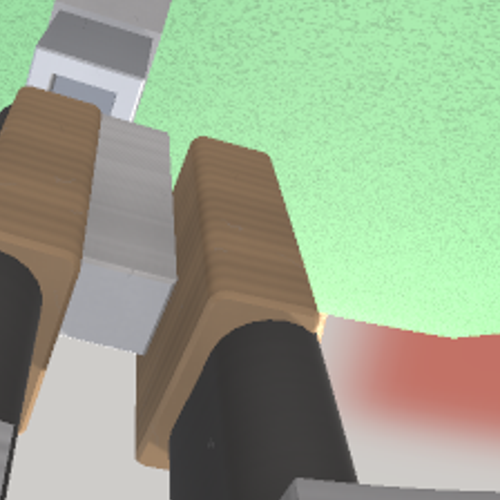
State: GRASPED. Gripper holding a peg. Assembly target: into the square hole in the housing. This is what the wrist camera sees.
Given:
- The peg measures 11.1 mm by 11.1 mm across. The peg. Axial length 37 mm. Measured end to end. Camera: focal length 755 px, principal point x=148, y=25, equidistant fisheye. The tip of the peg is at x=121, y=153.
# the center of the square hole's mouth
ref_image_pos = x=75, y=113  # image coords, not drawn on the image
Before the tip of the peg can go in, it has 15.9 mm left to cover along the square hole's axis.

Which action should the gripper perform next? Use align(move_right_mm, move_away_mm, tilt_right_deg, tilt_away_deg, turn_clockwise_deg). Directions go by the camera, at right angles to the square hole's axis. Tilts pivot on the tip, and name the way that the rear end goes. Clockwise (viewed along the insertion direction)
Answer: align(-8.7, 3.1, -4, 0, -1)
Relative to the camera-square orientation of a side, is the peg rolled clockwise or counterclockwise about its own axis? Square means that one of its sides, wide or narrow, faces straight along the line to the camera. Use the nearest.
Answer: clockwise
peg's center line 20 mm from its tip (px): x=115, y=226
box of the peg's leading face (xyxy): [78, 113, 165, 191]
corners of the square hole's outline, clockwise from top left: x=51, y=72, x=117, y=93, x=98, y=152, x=35, y=132
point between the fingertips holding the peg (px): x=121, y=202
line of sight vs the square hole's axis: 24 degrees
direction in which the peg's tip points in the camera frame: [0.00, -0.29, 0.96]
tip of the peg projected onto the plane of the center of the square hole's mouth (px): x=130, y=112
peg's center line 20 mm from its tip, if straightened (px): x=106, y=223
